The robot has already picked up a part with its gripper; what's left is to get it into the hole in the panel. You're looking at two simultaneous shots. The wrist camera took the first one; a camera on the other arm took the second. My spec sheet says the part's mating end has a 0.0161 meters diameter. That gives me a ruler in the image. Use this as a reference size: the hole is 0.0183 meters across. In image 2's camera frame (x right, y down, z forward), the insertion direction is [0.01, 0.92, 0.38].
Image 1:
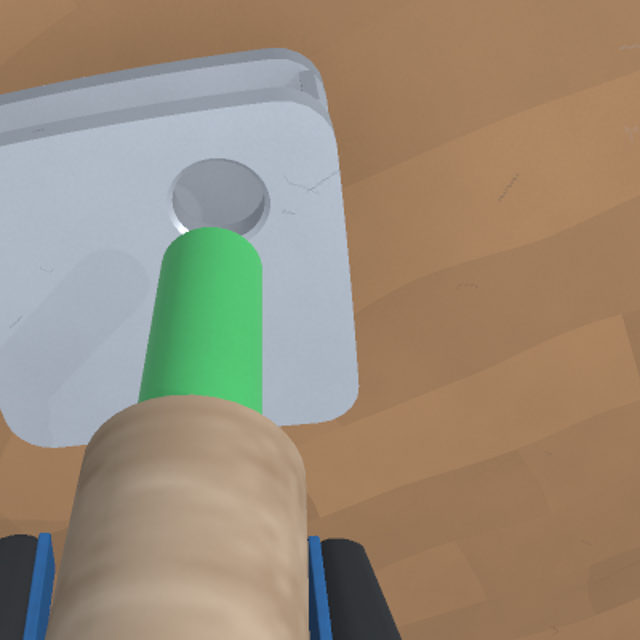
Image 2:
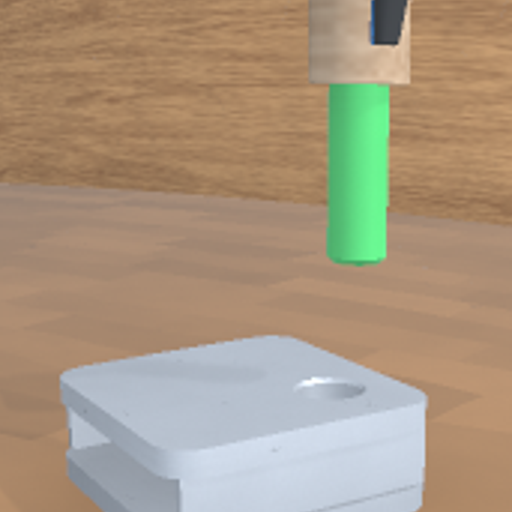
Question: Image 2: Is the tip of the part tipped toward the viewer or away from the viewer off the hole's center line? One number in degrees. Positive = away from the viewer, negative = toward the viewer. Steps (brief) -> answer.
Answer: If it were straight, the part would be seen about 79° from end-on
It's seen about 80° from end-on
Its back end leans 80 - 79 = 1° away from the viewer, so its tip points toward the viewer
Final answer: -1

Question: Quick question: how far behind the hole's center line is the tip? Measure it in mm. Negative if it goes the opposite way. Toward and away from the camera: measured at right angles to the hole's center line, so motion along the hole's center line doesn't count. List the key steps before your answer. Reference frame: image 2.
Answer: Image 2: tip at (356, 261), hole at (329, 388)
Image 1: tip at (212, 265), hole at (218, 204)
Let g be the gap along the axis, d the offset away from image 2's camera, and s the offset to the right in image 2
s ≈ 7.1 mm
In image 2 it looks 34.7 mm out along the axis: 0.95 g + 0.3 d = 34.7
In image 1 it looks -0.5 mm across the axis (right is positive): -0.93 d + 0.37 s = -0.5
Solving: g = 35.5 mm, d = 3.4 mm
Final answer: 3.4

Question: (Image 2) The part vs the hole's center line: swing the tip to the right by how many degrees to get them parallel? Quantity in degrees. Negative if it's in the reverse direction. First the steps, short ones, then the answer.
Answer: Tip at (356, 261)
50 mm back along its center line: (359, 78)
If it were straight, that would be at (356, 78)
The difference has a component of 2.5 px to the right
At about 3.79 px/mm, that's 2.5 / 3.79 = 0.7 mm
Its back end leans asin(0.7 / 50) = 1° that way, so its tip points to the left
Final answer: 1
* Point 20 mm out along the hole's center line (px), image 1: (215, 256)
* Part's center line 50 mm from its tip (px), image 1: (192, 487)
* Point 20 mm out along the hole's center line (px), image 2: (330, 318)
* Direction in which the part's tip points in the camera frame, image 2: [-0.01, 0.93, 0.36]
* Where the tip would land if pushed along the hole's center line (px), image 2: (355, 385)
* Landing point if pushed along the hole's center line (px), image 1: (217, 169)
